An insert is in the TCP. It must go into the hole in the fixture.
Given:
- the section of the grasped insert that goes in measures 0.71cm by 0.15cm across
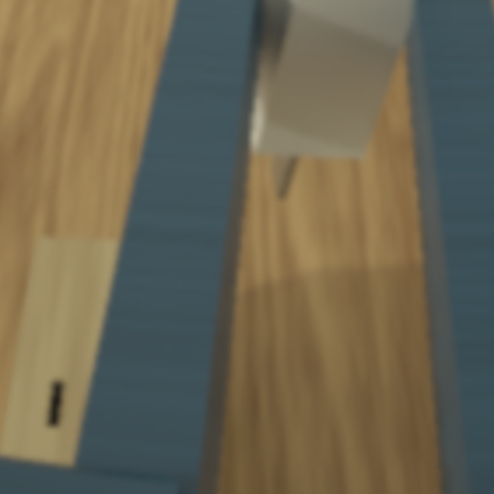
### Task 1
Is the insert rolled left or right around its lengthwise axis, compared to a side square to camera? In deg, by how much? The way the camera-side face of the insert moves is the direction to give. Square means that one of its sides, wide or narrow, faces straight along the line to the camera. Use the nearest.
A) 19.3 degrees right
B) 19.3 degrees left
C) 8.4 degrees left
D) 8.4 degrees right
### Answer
A

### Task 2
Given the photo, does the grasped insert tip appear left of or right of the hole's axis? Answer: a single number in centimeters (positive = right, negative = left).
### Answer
3.34

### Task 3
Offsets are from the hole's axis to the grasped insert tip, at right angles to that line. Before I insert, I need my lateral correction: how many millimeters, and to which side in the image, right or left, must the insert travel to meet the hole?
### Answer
33.4 mm, left

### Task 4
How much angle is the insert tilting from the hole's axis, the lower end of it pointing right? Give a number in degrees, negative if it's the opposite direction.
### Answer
-11.8

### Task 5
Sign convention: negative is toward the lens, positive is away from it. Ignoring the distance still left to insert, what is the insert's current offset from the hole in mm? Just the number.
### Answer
27.3

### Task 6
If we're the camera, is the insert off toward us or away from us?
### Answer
away from us

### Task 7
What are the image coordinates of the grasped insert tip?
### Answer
[278, 182]

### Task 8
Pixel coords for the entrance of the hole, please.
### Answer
[55, 403]

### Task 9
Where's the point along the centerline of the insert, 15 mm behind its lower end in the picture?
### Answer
[301, 105]

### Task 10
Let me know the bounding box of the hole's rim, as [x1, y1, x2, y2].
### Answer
[46, 380, 64, 427]

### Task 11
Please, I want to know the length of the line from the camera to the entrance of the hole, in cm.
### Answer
13.7 cm

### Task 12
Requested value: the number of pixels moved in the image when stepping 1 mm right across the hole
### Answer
7.8

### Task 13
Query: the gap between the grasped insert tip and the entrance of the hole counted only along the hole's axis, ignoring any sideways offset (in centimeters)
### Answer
1.03

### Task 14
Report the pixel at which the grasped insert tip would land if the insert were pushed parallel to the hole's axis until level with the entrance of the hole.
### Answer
[279, 228]
